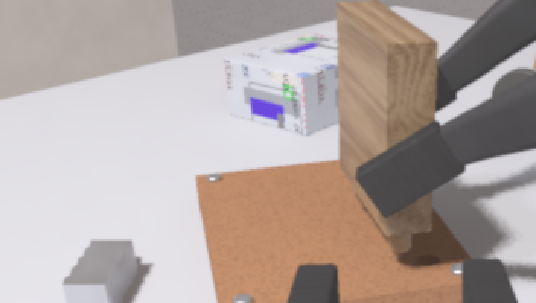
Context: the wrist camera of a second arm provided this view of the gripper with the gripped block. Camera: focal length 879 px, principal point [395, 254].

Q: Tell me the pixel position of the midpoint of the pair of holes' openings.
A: [409, 233]
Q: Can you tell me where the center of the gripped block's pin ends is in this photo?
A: [381, 221]
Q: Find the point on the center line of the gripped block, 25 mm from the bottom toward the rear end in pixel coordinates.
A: [381, 134]
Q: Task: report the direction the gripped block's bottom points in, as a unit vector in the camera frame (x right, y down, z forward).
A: [-0.01, 0.89, 0.45]
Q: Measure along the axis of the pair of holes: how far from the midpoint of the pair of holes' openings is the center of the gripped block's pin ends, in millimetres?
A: 4.6 mm
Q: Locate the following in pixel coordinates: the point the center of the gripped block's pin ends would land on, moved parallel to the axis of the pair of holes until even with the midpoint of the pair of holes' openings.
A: [381, 237]
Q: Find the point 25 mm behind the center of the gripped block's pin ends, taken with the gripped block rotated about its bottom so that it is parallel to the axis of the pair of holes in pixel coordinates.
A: [379, 134]
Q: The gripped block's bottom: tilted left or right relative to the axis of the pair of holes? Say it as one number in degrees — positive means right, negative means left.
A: -1
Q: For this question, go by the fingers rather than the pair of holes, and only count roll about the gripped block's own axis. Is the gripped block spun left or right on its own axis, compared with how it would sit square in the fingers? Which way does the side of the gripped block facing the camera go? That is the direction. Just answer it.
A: right
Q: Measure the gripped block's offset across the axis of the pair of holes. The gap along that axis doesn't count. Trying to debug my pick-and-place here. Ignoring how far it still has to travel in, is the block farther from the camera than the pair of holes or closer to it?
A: Closer
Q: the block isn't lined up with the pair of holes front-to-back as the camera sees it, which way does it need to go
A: back, away from the camera
